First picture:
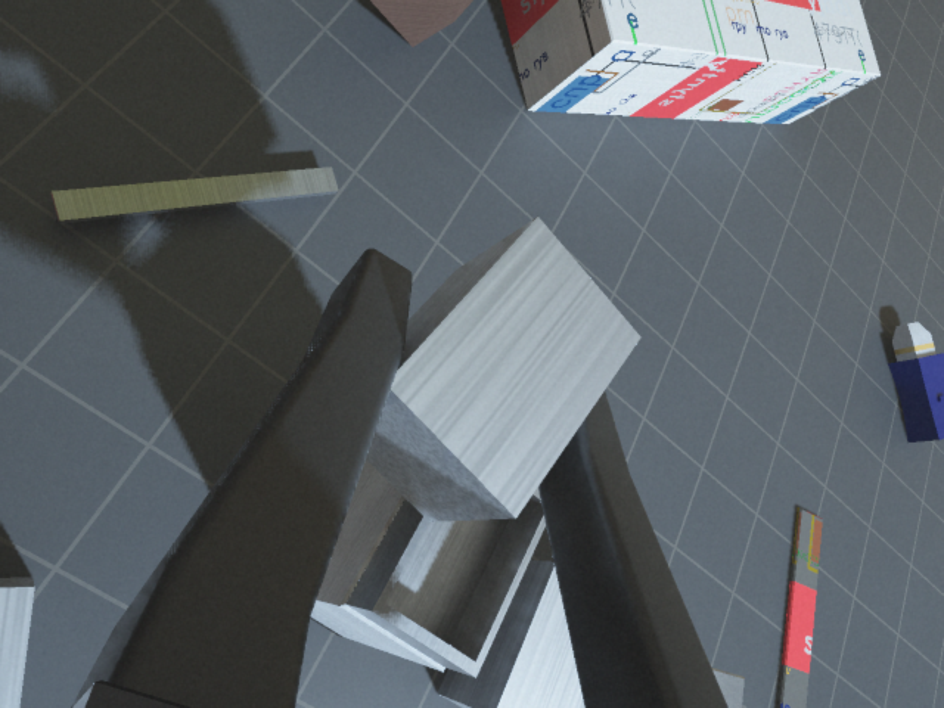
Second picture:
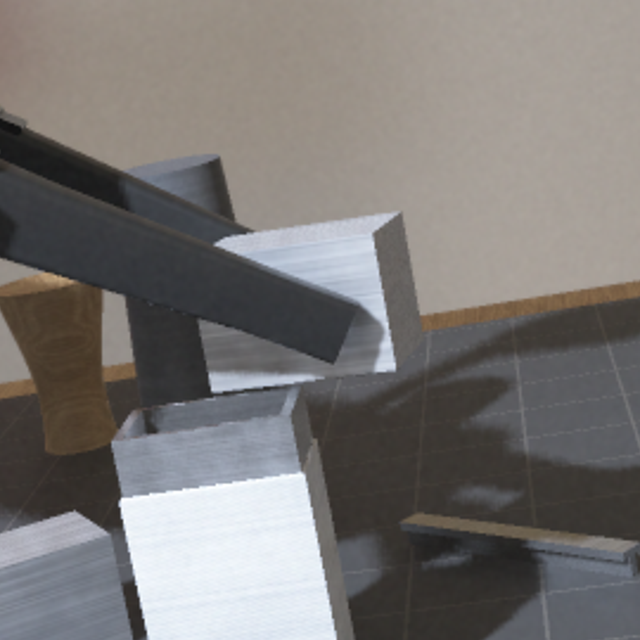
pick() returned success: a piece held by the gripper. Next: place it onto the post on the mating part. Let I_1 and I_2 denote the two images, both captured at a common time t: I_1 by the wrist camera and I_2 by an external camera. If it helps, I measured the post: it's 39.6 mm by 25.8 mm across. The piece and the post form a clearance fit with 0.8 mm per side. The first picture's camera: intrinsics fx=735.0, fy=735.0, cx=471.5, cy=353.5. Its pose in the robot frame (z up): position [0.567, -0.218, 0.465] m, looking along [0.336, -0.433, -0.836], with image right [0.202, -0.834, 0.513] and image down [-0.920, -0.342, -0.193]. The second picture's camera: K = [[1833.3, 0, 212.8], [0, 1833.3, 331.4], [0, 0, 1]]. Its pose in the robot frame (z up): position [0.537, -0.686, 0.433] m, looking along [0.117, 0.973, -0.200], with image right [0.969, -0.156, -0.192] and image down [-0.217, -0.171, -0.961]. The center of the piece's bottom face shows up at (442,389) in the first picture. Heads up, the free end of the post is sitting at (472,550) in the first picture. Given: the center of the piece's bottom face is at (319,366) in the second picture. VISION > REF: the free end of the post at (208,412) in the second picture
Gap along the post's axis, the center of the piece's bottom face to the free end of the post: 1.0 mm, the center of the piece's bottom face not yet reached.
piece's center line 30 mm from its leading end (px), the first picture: (524,359)
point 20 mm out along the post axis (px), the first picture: (531,554)
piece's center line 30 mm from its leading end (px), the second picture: (296,239)
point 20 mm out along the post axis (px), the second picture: (191,325)
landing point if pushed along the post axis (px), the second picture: (320,370)
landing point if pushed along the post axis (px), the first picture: (440,390)

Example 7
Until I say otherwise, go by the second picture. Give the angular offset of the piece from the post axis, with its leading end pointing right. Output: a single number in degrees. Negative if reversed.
0

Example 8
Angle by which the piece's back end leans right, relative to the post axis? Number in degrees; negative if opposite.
0

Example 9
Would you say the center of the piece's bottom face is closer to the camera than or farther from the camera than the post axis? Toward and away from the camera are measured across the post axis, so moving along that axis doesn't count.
farther

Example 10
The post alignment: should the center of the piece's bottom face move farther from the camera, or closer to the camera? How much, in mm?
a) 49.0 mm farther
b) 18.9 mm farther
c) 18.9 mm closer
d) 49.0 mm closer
c

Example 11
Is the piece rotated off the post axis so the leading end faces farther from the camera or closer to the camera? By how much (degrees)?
closer, 2°

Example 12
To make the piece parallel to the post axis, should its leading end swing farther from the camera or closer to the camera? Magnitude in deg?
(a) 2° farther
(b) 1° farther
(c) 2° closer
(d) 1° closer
a

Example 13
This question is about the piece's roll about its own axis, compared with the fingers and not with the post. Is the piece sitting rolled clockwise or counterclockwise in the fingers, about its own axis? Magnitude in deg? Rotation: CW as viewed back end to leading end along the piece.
clockwise, 19°

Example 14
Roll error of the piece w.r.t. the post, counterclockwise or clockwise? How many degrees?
clockwise, 10°

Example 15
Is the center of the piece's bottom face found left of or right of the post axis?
right
